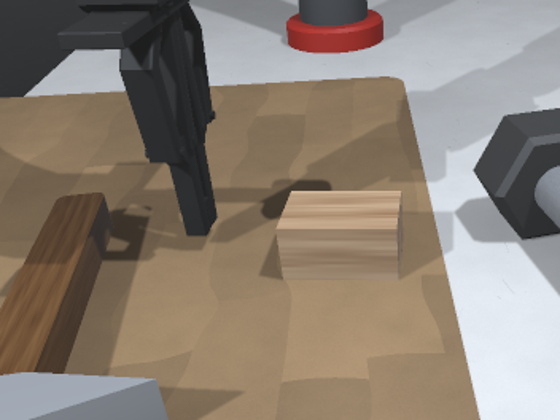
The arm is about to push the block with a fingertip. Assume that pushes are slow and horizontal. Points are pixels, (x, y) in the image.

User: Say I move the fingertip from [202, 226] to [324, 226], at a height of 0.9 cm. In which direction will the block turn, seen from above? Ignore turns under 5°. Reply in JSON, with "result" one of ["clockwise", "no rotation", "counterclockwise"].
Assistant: {"result": "clockwise"}

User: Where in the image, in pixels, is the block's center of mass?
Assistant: [343, 234]

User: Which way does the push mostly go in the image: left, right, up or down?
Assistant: right
